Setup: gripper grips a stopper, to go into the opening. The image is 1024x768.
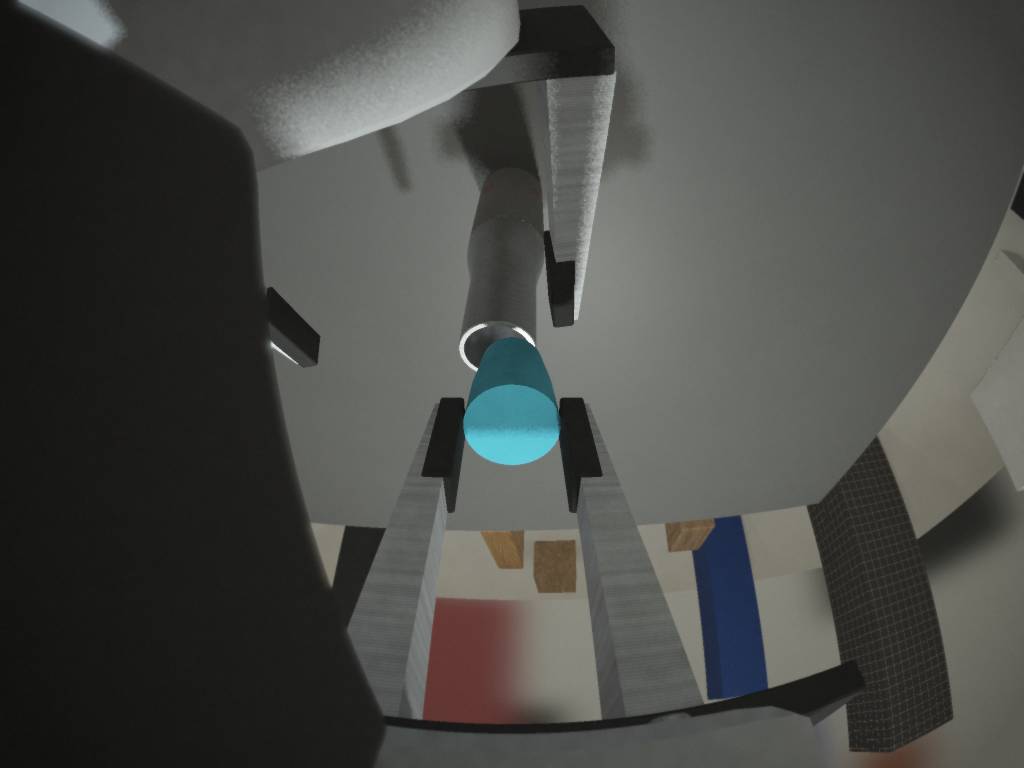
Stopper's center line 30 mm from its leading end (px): (512, 409)
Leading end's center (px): (512, 364)
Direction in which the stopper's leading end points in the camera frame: [0.00, -0.49, 0.87]
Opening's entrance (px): (497, 351)

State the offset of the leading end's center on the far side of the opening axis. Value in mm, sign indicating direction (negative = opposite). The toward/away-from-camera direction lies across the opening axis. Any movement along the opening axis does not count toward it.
-7

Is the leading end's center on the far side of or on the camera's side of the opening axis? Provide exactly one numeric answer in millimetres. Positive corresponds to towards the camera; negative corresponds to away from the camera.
7

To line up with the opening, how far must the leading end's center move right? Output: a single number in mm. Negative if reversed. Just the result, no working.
-6
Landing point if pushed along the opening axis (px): (513, 339)
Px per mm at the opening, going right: 2.5
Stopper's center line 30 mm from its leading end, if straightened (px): (508, 433)

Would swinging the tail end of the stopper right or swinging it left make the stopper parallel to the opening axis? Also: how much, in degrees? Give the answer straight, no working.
Left, 1°
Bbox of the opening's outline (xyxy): [463, 325, 530, 373]

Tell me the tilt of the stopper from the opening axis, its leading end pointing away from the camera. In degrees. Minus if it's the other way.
20

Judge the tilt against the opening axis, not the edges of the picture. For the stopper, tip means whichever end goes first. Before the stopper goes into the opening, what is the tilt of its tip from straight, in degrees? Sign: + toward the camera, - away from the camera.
-20°
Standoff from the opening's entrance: 13 mm
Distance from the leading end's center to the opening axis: 9 mm
